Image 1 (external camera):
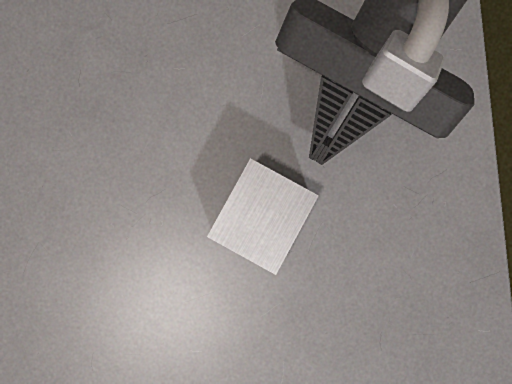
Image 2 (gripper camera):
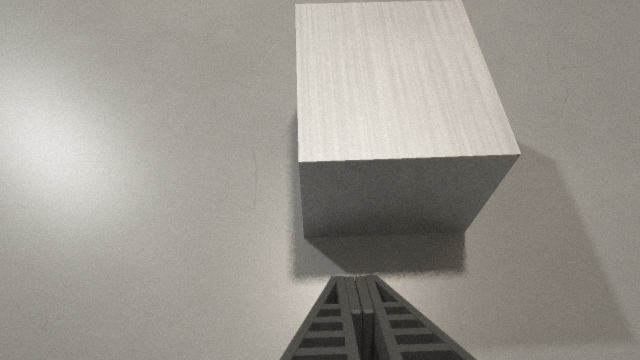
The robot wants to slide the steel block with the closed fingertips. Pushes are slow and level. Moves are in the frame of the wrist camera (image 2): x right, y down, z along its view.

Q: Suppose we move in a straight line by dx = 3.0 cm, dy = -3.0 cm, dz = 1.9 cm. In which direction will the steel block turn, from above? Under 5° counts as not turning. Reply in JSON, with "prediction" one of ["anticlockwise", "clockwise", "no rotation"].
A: {"prediction": "anticlockwise"}

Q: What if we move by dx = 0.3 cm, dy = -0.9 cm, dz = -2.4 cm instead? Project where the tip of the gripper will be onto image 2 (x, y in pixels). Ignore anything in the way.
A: (379, 292)

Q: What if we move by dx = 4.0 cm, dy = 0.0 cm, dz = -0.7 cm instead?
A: (529, 311)

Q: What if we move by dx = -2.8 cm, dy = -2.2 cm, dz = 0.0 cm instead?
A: (242, 213)

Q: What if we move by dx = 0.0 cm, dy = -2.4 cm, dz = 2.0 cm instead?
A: (348, 200)
